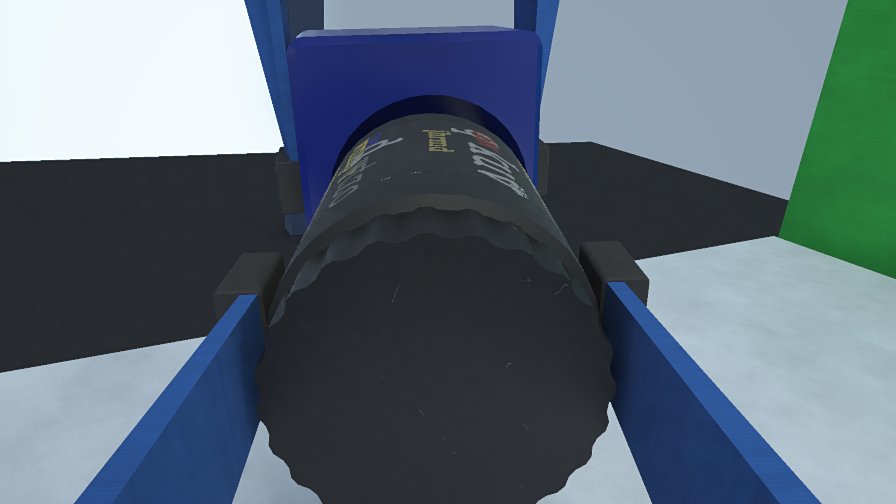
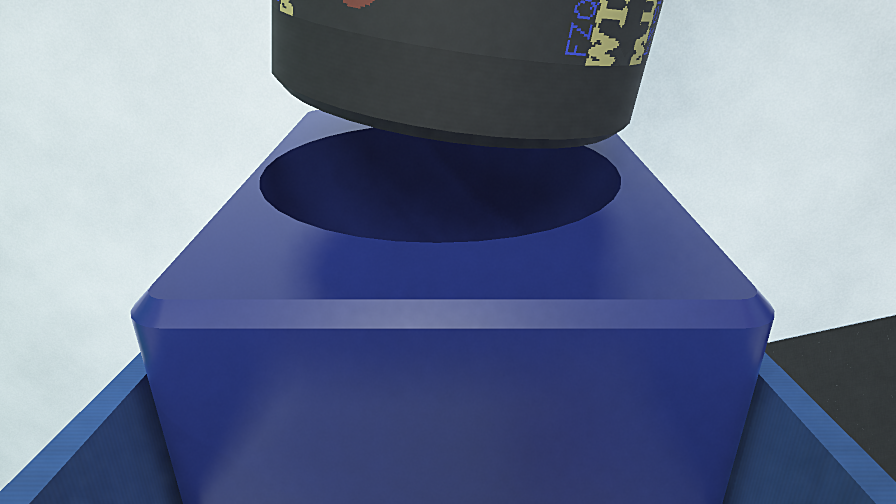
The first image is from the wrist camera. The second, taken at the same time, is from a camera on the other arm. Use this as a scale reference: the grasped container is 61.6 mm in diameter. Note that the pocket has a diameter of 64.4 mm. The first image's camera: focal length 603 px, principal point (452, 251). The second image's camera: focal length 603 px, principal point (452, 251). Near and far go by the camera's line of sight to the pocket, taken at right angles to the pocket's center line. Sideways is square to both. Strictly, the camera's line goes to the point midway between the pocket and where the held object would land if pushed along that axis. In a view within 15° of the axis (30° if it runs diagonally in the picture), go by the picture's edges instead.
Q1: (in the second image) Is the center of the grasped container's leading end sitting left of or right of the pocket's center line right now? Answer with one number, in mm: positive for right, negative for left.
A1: +2
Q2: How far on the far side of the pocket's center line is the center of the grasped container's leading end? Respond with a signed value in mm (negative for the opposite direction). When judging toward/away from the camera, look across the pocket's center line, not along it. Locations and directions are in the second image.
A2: +2
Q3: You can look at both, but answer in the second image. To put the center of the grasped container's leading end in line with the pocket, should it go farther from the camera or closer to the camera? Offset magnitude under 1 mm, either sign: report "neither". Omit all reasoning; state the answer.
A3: closer
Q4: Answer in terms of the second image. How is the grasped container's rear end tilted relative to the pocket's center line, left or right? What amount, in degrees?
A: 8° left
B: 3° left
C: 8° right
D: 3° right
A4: C
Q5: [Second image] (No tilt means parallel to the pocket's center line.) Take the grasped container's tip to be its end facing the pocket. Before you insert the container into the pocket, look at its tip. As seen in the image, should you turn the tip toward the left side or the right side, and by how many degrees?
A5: The right side, 8 degrees
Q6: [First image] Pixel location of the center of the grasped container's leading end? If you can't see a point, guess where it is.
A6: (431, 214)
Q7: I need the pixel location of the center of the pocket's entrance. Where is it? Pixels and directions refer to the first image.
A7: (431, 197)
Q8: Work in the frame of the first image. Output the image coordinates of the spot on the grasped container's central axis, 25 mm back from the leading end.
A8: (432, 246)
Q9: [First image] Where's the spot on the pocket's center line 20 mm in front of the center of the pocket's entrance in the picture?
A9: (442, 217)
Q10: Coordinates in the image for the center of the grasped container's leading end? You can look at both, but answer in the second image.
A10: (452, 96)
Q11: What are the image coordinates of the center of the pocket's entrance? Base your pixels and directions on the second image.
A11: (441, 167)
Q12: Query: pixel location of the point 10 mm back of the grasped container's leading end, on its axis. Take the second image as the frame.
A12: (460, 37)
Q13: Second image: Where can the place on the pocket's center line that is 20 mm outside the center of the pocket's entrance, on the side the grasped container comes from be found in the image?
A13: (440, 53)
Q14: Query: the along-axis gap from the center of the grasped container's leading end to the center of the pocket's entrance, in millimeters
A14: 12
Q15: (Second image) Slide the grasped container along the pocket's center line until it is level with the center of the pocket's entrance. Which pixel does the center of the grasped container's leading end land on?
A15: (452, 164)
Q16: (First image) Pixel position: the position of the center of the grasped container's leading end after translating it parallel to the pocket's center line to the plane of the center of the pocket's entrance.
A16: (425, 202)
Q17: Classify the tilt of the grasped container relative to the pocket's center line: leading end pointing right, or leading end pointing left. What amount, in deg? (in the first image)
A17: 7° right
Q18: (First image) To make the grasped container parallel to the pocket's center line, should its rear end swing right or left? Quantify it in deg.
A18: 7° right
